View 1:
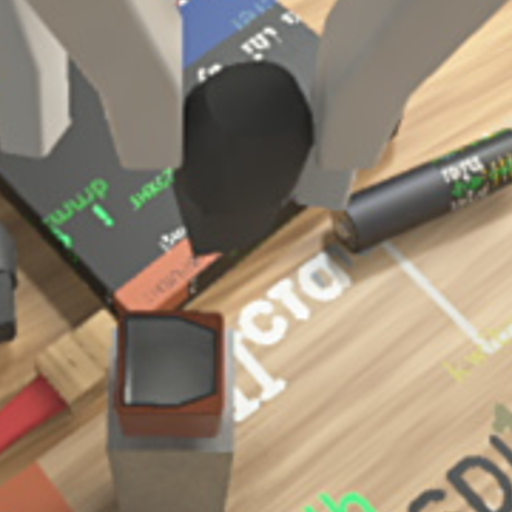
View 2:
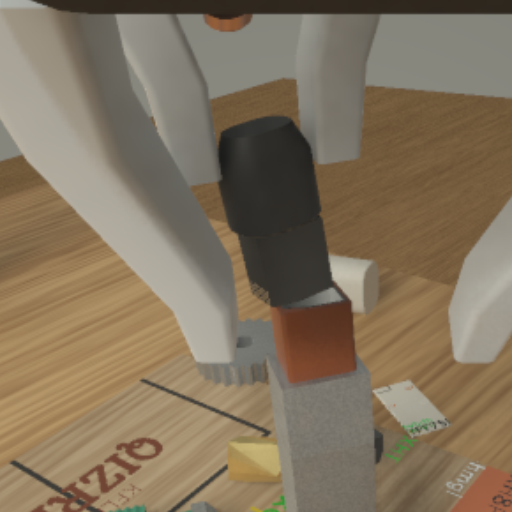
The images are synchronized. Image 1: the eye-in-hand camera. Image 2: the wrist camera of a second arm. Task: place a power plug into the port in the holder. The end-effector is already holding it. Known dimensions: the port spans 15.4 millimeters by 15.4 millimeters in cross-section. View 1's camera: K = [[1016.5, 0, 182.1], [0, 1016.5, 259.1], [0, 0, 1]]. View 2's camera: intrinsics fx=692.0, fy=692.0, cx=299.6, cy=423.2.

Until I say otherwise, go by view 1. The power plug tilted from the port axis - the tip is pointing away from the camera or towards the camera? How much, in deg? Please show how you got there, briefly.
Tip at [222, 213]
30 mm back along its center line: [248, 121]
If it were straight, that would be at [229, 133]
The difference has a component of 13.3 px away from the camera
At about 5.93 px/mm, that's 13.3 / 5.93 = 2.2 mm
Its back end leans asin(2.2 / 30) = 4° that way, so its tip points towards the camera
Final answer: towards, 4 degrees

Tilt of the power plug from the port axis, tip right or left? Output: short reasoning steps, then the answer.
Tip at [222, 213]
30 mm back along its center line: [248, 121]
If it were straight, that would be at [229, 133]
The difference has a component of 19.0 px right
At about 6.69 px/mm, that's 19.0 / 6.69 = 2.8 mm
Its back end leans asin(2.8 / 30) = 5° that way, so its tip points left
Final answer: left

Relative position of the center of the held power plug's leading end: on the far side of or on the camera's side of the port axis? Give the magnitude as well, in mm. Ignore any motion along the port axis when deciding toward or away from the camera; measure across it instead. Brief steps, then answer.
View 1: tip at [222, 213], port at [169, 361]
View 2: tip at [290, 289], port at [308, 295]
Let g be the gap along the axis, d the offset away from view 1's camera, and s the offset to the right in view 1
s ≈ 8.5 mm
In view 1 it looks 25.4 mm out along the axis: 0.26 g + 0.96 d - 0.09 s = 25.4
In view 2 it looks 2.0 mm out along the axis: 0.94 g - 0.34 d - 0.06 s = 2.0
Solving: g = 11.4 mm, d = 24.2 mm
Final answer: far side, 24.2 mm

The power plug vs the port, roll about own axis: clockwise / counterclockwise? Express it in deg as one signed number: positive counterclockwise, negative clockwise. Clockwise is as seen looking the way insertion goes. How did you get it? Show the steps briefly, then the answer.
Across its tip, its midline runs from [181, 221] to [262, 206]
Matched to the port, that would run from [180, 211] to [264, 216]
So it's rolled about 16° counterclockwise
Final answer: 16

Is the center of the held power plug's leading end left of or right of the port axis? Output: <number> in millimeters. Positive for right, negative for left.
8.5

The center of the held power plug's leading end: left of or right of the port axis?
right
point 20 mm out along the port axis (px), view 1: [168, 328]
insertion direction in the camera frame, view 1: [0.00, 0.36, 0.93]
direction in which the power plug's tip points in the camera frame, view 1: [-0.10, 0.42, 0.90]
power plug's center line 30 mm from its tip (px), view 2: [262, 157]
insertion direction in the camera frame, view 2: [0.11, 0.85, 0.51]
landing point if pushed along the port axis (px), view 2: [295, 334]
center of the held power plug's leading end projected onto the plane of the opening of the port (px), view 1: [220, 238]

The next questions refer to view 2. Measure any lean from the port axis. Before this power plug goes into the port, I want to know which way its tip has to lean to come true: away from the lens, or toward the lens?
Toward the lens

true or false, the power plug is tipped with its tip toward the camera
false
